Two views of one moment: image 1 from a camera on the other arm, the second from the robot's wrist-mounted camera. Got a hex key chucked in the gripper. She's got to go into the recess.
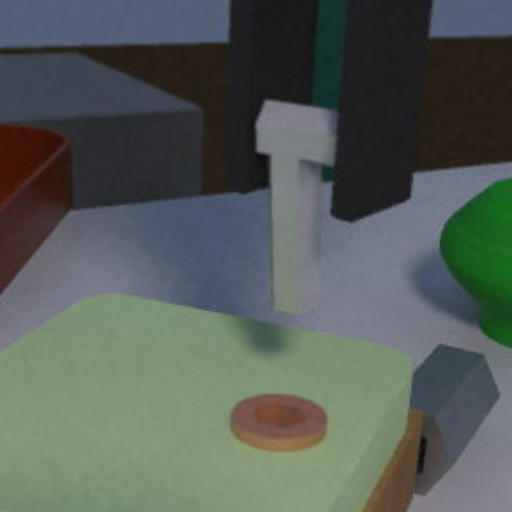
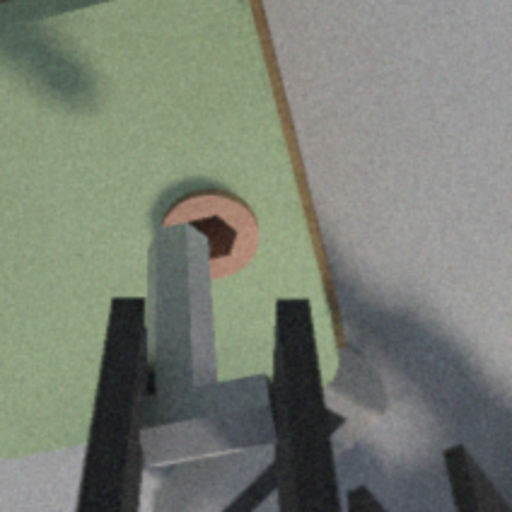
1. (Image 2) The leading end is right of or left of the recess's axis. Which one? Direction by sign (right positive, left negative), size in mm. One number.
-5.2

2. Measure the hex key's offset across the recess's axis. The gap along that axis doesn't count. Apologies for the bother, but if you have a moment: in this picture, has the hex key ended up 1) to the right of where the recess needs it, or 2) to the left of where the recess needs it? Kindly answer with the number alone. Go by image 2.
2

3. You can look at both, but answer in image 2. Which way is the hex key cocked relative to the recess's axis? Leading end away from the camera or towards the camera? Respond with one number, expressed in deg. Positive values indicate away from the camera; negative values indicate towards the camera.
-11

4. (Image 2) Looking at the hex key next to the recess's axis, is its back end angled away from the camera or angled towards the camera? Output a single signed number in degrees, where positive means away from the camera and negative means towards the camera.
11

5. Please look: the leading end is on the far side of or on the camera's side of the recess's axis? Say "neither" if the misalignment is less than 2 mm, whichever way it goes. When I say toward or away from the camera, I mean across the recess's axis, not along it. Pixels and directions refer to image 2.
Camera's side

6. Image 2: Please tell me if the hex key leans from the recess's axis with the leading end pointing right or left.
Left

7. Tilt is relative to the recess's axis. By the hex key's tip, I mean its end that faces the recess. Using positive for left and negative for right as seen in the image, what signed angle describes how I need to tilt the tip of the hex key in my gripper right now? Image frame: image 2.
-4°
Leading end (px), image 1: (295, 303)
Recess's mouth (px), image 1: (279, 415)
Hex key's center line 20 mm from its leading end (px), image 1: (294, 203)
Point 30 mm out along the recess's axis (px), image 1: (289, 253)
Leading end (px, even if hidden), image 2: (177, 241)
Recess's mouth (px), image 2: (209, 238)
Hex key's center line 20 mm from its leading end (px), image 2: (180, 345)
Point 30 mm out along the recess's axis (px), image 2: (208, 350)
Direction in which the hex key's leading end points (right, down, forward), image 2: [-0.07, -0.64, 0.77]
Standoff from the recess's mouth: 16.8 mm
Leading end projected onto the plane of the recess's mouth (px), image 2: (181, 187)
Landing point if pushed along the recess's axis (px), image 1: (289, 387)

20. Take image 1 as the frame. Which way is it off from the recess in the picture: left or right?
Right

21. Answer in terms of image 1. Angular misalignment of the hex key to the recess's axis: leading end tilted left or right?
Right

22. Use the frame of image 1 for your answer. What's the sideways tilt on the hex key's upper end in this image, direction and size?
Left, 4°
